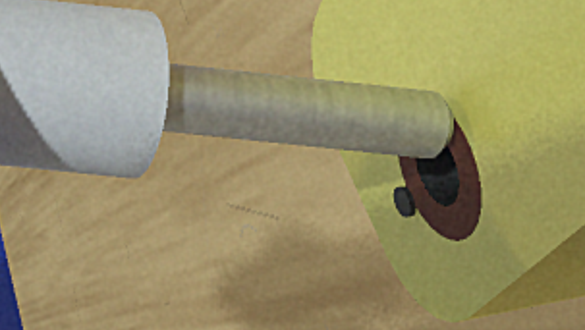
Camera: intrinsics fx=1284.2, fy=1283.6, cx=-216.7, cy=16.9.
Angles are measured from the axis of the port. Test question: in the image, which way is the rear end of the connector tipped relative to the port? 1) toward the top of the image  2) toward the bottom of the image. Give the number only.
1
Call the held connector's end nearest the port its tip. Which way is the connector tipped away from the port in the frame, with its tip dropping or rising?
dropping
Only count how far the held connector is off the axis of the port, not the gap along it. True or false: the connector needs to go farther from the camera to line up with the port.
True
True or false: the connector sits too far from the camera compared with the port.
False
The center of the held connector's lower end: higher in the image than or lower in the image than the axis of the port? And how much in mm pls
higher, 2.4 mm
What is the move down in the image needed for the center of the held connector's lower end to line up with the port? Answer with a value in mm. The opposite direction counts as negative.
2.4
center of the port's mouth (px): (437, 167)
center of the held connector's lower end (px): (440, 125)
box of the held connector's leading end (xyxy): [427, 102, 453, 149]
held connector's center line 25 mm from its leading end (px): (20, 82)
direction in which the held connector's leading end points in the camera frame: [0.99, 0.10, 0.04]
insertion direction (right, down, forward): [0.98, -0.18, 0.04]
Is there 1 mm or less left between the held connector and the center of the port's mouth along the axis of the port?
yes
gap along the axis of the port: 0.9 mm
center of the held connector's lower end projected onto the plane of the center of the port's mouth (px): (455, 122)
